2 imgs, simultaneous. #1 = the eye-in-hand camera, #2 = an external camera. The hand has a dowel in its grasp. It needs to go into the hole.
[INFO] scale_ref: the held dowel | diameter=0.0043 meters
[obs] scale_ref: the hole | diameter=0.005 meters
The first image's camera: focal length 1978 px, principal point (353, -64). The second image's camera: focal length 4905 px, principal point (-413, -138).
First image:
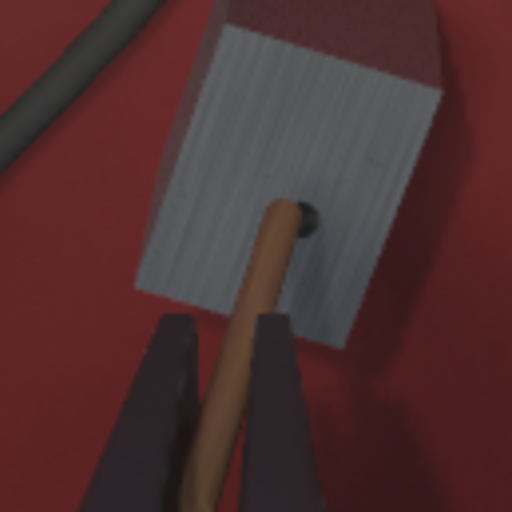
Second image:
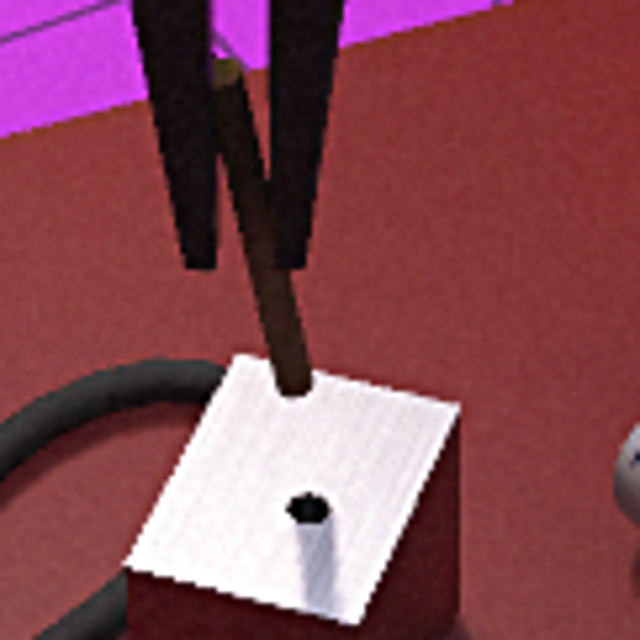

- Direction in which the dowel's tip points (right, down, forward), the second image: [0.25, 0.74, 0.63]
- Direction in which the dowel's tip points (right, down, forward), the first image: [0.14, -0.43, 0.89]

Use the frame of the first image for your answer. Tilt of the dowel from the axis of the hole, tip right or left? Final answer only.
Right
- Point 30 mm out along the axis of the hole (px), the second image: (305, 306)
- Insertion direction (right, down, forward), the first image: [0.00, -0.35, 0.94]
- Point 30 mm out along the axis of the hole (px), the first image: (291, 357)
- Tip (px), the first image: (283, 214)
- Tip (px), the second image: (295, 384)

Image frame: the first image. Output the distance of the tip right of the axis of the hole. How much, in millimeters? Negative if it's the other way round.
-2

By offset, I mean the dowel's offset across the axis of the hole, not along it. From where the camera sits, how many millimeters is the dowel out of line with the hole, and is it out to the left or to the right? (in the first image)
2 mm, to the left

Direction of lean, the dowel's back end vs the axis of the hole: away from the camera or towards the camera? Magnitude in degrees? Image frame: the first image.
6° away

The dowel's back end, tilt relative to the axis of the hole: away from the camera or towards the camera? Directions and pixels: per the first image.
Away
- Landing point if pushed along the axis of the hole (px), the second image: (297, 463)
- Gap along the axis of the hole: 12 mm
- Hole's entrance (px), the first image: (299, 220)

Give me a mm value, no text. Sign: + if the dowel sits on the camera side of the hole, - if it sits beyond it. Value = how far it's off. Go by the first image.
7

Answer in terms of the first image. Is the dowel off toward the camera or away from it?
toward
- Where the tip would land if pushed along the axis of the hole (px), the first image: (287, 166)
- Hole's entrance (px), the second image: (309, 508)
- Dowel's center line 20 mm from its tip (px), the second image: (266, 260)
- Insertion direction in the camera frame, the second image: [0.10, 0.80, 0.59]
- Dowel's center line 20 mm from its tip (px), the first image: (250, 322)
